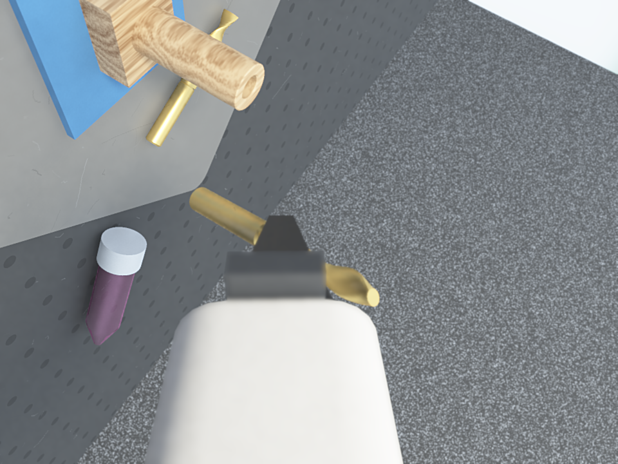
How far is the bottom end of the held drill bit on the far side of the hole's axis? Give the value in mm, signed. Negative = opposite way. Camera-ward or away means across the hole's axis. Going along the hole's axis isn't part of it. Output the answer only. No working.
-10.0
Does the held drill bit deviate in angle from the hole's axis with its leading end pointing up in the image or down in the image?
down
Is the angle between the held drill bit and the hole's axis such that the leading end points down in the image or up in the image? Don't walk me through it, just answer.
down
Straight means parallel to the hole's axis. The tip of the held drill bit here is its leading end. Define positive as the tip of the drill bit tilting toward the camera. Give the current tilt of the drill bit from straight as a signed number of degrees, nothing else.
-25
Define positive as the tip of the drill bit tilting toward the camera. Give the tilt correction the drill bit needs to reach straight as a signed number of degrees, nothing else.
25
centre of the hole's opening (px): (250, 87)
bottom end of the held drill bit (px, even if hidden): (198, 198)
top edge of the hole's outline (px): (257, 76)
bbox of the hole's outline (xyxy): [242, 76, 257, 99]
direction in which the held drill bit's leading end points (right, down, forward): [-0.72, -0.38, 0.58]
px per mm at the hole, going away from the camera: 1.1
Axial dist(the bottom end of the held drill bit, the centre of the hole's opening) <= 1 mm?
no
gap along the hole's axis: 7.8 mm
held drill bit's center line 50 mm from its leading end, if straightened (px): (320, 274)
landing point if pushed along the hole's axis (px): (180, 186)
